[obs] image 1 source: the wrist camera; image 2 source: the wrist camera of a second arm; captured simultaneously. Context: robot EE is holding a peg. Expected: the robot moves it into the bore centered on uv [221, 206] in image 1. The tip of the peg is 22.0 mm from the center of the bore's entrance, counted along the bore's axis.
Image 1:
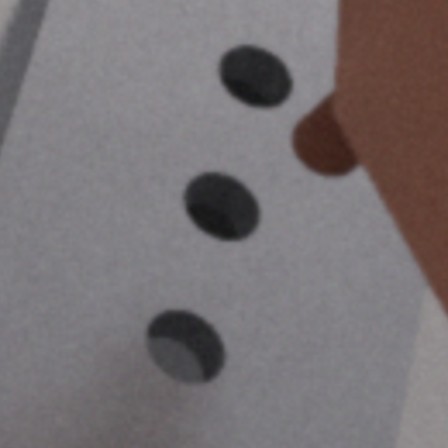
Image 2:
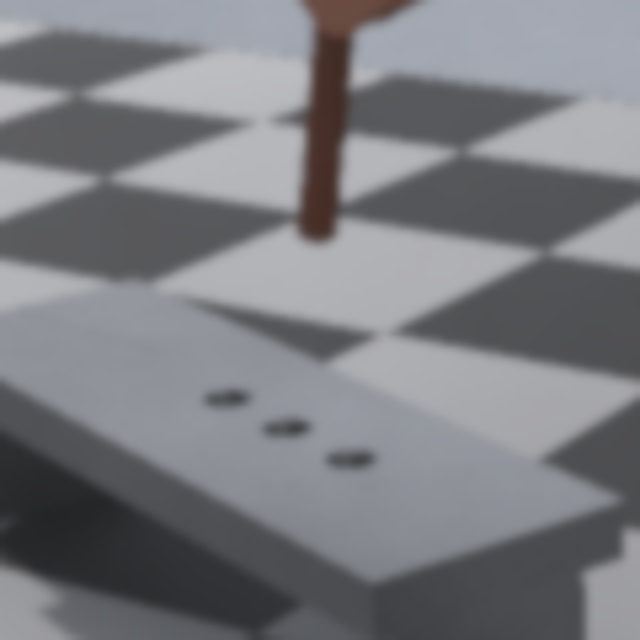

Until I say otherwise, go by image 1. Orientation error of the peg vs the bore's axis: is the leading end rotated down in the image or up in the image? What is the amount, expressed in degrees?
Can't tell exactly from this view: probably between 27 degrees up and 2 degrees down. I'd look again from closer, or from another side.
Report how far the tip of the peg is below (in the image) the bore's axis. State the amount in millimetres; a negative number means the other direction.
+4.4
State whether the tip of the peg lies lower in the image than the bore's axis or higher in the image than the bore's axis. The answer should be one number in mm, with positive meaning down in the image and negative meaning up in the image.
+4.4
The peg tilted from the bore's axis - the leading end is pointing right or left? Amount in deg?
Can't tell exactly from this view: probably between 5 degrees left and 24 degrees right. I'd look again from closer, or from another side.
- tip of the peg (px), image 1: (324, 146)
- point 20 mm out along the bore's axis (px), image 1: (294, 98)
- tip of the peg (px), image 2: (316, 237)
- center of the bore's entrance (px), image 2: (287, 428)
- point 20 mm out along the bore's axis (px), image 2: (280, 251)
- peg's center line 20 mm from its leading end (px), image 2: (331, 59)
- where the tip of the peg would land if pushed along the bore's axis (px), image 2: (323, 433)
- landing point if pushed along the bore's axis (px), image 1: (239, 261)
